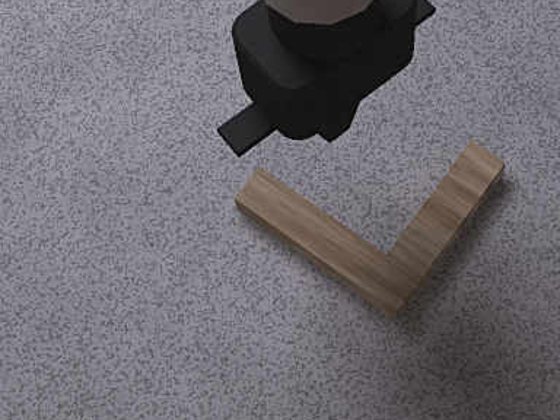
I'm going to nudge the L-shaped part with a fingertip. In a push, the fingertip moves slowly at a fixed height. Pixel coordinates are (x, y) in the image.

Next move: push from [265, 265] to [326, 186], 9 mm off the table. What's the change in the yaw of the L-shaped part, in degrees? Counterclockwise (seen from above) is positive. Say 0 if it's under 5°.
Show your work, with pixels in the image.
In the image, it goes mostly up.
The center of mass is at [378, 230].
The push's line passes left of the center of mass.
Pushing up, left of the center of mass, turns it clockwise.
Answer: -32
